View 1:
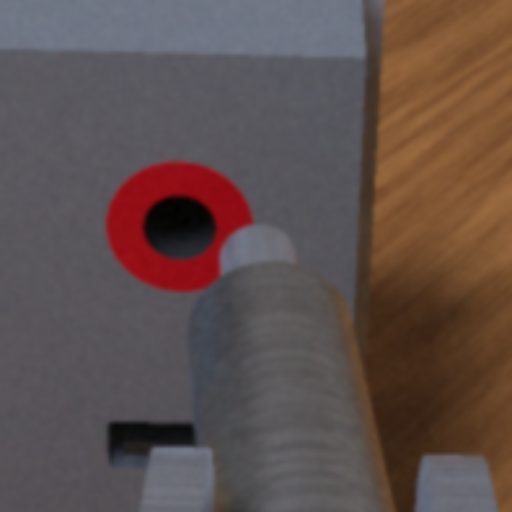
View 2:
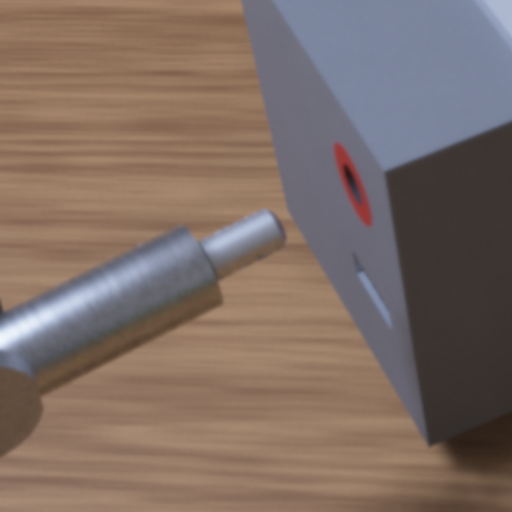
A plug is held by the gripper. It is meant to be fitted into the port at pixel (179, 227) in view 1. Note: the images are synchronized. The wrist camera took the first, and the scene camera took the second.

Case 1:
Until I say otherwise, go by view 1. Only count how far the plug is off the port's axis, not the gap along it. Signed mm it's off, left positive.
-6 mm

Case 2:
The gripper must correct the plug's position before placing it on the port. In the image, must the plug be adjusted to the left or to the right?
To the left

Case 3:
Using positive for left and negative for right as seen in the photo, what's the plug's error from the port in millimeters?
-6 mm

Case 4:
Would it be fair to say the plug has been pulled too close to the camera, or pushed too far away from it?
pulled

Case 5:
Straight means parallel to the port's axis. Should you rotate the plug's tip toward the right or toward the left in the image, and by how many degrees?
Toward the right, 5.8°
